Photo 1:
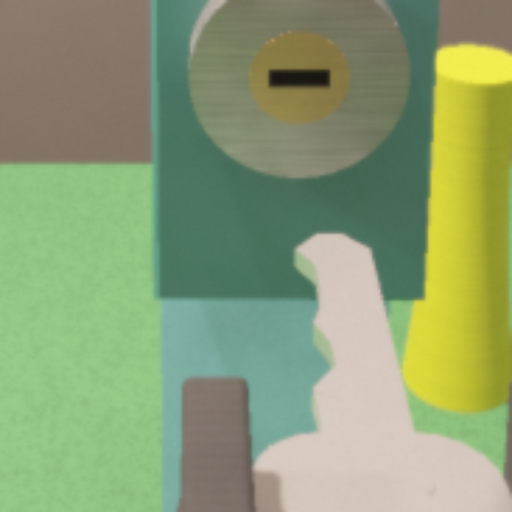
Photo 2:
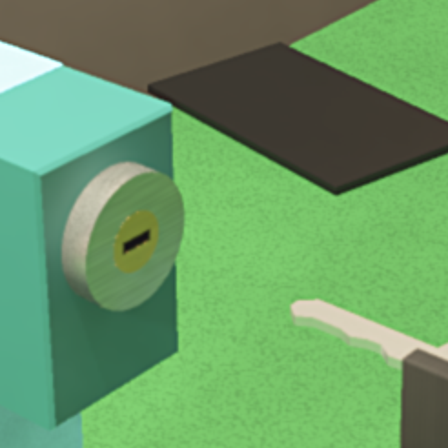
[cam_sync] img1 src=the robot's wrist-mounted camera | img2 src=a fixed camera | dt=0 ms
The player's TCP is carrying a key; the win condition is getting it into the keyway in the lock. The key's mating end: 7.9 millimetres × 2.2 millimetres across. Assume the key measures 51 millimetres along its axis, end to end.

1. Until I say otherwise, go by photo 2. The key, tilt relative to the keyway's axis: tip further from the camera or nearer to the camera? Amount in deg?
0°
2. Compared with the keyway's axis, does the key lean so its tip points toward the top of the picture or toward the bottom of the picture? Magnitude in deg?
0°
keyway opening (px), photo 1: (299, 78)
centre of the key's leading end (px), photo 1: (328, 242)
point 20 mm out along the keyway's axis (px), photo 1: (310, 145)
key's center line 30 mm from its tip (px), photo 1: (364, 438)
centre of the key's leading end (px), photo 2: (294, 307)
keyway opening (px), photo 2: (136, 241)
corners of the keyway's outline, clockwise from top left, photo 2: (122, 243), (149, 228), (150, 239), (122, 255)
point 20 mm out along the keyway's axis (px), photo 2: (208, 272)
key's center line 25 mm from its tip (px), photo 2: (399, 351)
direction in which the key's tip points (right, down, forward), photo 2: [-0.73, -0.26, 0.64]
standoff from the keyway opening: 42 mm
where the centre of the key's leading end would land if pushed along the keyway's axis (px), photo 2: (136, 241)
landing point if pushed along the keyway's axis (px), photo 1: (300, 77)
